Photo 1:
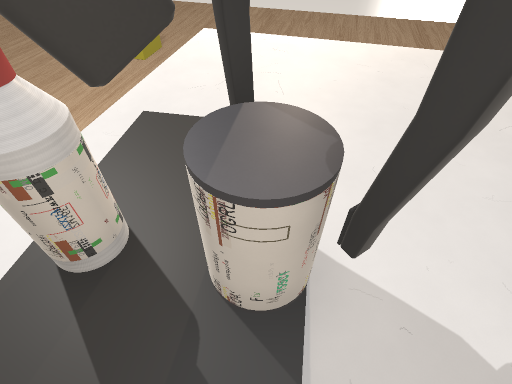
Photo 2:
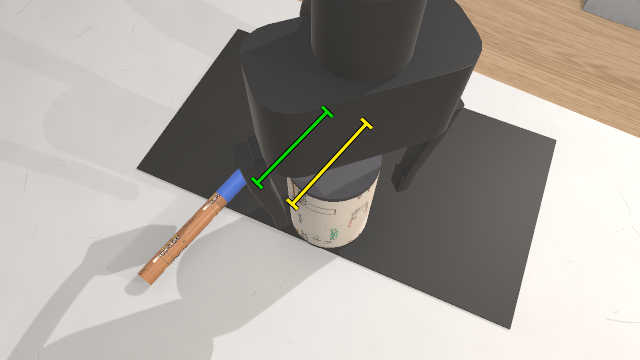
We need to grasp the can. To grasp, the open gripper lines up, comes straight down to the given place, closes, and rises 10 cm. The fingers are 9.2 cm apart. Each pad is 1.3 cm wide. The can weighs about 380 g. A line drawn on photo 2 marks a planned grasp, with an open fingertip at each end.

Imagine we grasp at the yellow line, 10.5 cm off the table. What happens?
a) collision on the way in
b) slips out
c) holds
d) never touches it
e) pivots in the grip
c
